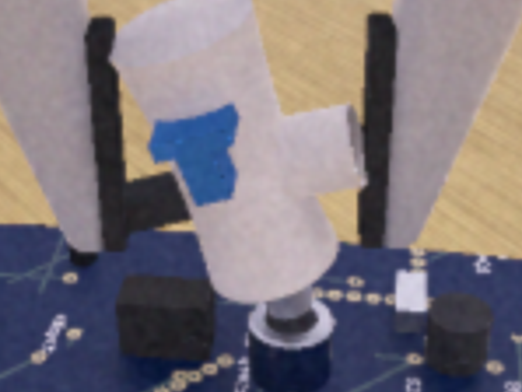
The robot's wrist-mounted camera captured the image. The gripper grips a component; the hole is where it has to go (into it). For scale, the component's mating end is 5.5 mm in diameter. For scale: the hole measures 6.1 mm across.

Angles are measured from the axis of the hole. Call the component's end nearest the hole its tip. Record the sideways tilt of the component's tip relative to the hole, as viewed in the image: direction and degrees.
Right, 18°
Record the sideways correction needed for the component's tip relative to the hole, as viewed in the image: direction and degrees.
Left, 18°
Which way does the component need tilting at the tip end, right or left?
Left
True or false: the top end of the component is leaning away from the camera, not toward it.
False
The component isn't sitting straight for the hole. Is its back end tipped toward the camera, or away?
Toward
